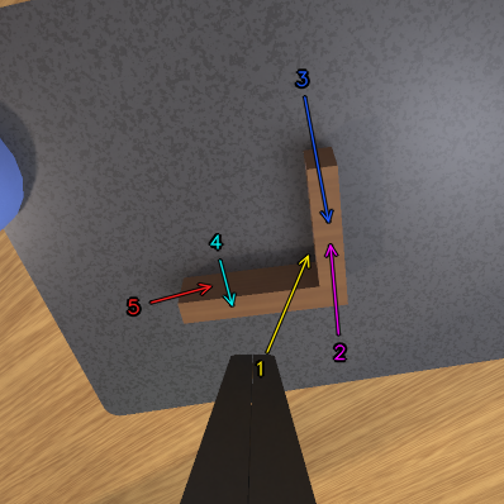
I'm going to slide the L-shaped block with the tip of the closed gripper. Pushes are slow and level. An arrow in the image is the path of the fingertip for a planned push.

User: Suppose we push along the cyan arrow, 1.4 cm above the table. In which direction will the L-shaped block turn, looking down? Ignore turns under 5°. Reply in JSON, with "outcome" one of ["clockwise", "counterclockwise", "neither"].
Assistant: {"outcome": "counterclockwise"}

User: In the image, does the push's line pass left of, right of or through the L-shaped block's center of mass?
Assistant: Left of it

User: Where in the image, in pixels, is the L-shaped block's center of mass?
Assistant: (288, 261)

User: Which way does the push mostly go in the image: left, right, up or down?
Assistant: down

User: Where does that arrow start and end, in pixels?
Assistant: From (220, 260) to (232, 304)
